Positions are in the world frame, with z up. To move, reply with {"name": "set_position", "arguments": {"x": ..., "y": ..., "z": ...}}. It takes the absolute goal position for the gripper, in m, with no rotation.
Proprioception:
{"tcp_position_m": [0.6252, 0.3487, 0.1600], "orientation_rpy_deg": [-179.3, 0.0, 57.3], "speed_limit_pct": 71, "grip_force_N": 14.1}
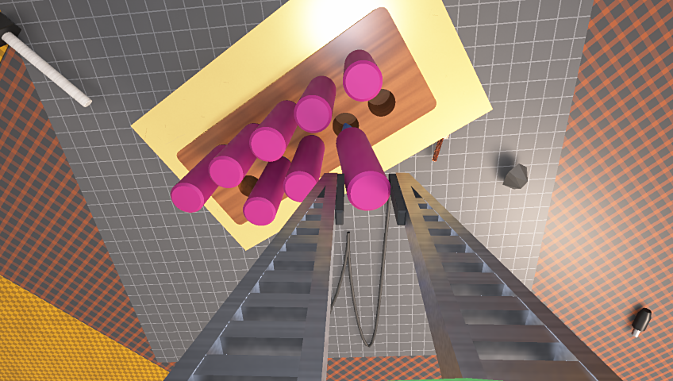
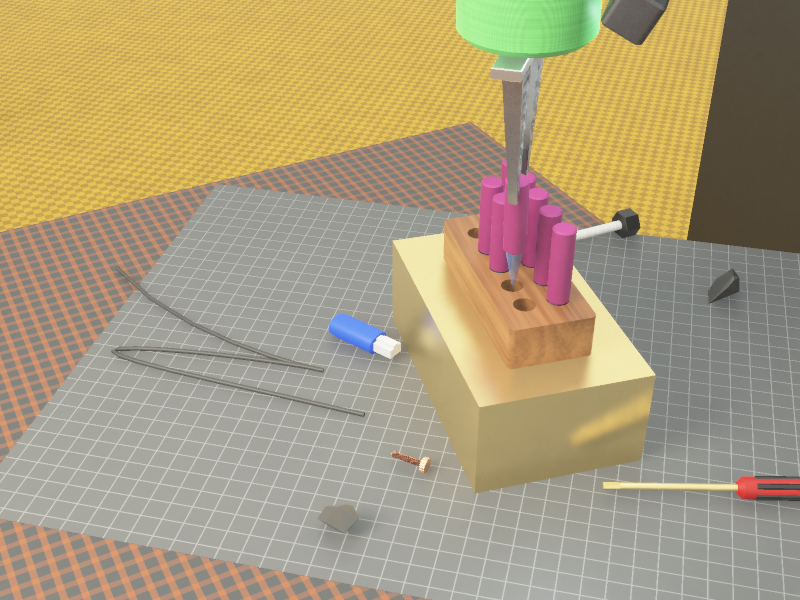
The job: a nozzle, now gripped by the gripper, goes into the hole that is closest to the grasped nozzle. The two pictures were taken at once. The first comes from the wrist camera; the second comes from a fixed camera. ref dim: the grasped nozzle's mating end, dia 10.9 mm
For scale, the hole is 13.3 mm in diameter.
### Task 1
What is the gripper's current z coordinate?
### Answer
0.1600
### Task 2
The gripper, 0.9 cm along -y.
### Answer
{"name": "set_position", "arguments": {"x": 0.6252, "y": 0.3397, "z": 0.1600}}
